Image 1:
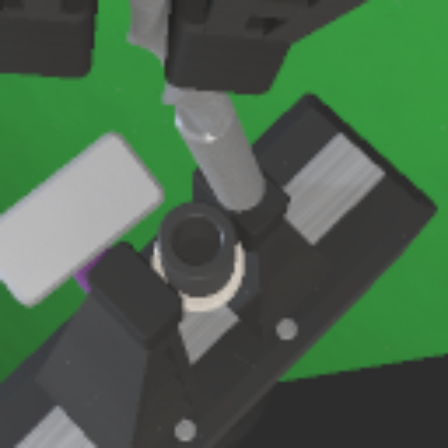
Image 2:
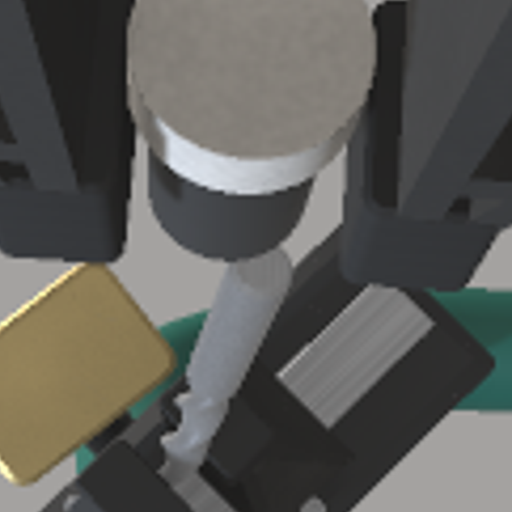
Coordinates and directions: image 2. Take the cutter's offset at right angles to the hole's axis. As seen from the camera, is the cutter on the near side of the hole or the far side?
far

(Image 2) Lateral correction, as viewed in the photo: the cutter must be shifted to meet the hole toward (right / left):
Left

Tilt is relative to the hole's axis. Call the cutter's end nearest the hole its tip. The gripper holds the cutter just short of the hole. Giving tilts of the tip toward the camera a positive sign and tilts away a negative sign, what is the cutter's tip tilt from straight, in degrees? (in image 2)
-7.8°

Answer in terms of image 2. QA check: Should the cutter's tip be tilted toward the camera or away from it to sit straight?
The tip should be tilted 7.8° toward the camera.

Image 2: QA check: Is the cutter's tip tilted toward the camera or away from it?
The tip is tilted 7.8° away from the camera.

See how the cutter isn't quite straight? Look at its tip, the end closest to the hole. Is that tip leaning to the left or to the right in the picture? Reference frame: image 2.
Right

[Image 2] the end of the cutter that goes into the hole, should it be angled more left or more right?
left

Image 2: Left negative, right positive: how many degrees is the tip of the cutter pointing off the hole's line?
4.1°
